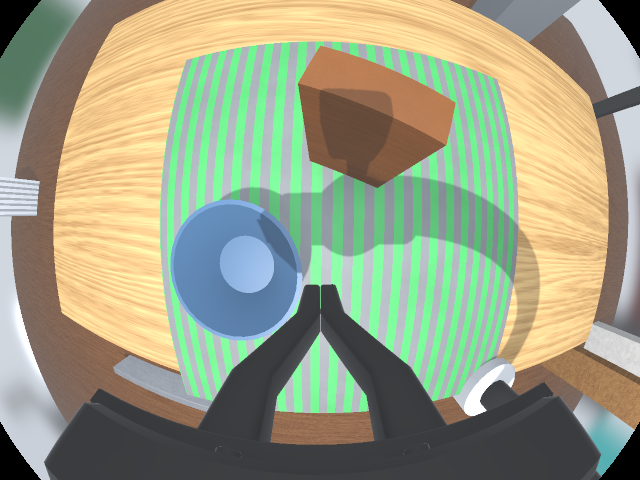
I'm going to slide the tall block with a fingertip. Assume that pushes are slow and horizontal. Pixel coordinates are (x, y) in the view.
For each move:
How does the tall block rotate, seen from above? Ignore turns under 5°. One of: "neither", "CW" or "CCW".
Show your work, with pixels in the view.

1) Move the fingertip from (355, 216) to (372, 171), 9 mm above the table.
Center of mass: (359, 137)
Looking along the push, its line passes 22 mm right of the center of mass.
Pushing on the right turns it counterclockwise.
Answer: CCW
